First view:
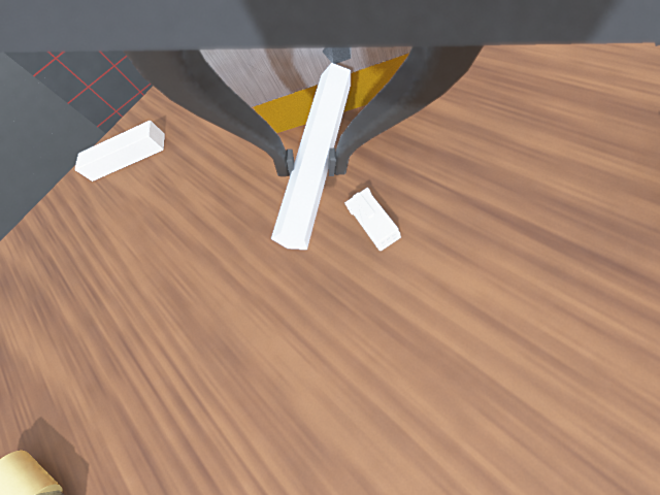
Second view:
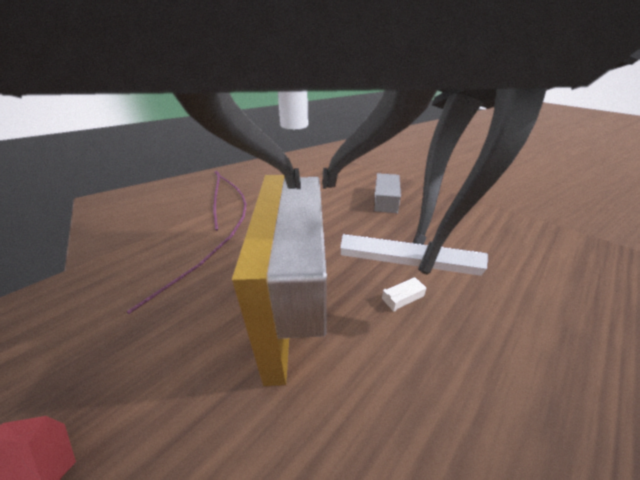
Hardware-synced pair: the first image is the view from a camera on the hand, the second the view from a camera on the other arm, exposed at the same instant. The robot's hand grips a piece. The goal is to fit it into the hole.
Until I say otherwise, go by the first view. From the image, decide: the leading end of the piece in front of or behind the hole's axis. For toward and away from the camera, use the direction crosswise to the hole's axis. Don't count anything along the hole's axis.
behind
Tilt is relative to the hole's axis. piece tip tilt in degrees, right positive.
16
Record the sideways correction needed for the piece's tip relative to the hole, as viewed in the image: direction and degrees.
Left, 16°
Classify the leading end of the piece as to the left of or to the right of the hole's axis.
left
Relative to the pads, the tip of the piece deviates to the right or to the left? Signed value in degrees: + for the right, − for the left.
15
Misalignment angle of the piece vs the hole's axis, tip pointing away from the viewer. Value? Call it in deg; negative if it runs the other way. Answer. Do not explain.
-4
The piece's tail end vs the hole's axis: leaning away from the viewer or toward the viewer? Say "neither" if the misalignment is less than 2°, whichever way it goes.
away
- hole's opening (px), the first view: (338, 50)
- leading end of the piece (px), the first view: (337, 76)
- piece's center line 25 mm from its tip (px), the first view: (324, 121)
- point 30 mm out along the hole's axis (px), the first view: (342, 97)
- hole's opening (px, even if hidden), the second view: (321, 238)
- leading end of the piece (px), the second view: (342, 243)
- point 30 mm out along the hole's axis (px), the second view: (370, 237)
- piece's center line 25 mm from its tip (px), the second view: (383, 249)
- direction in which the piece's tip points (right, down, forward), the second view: [-0.97, -0.14, 0.19]
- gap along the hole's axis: 13 mm
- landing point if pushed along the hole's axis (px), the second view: (321, 244)
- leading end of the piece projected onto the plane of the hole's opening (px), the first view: (335, 57)
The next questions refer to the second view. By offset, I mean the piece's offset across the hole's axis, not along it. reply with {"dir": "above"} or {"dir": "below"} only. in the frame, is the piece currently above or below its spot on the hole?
{"dir": "below"}
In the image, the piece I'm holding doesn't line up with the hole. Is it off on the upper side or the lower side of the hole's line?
lower
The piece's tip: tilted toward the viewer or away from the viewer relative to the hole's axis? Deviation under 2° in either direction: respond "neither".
away
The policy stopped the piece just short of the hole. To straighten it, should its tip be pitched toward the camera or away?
Its tip should be pitched toward the camera.
